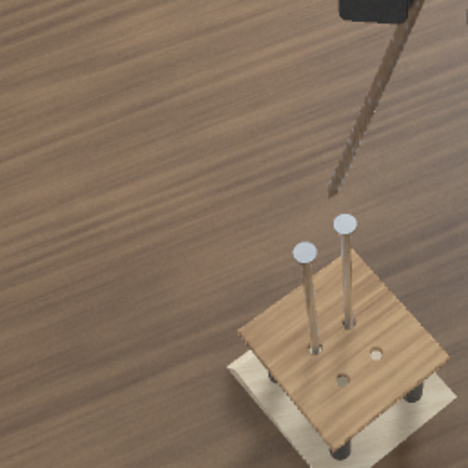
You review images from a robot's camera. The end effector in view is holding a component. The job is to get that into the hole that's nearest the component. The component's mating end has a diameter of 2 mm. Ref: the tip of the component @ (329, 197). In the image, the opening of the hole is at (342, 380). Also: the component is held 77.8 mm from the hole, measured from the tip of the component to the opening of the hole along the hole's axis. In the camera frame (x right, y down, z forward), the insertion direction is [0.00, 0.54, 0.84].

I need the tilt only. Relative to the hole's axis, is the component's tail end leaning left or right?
right
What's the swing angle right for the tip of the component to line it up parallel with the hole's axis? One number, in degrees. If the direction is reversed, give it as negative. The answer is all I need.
13.8
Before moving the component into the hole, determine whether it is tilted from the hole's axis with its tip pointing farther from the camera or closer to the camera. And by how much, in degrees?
farther, 1.4 degrees
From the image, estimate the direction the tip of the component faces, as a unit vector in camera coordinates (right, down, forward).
[-0.24, 0.52, 0.82]
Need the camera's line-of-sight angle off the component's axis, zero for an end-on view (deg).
31.3 degrees
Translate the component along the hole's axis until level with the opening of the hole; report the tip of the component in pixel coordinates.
(340, 377)
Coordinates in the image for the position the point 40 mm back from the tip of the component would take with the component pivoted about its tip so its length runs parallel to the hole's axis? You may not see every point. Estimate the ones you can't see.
(319, 42)
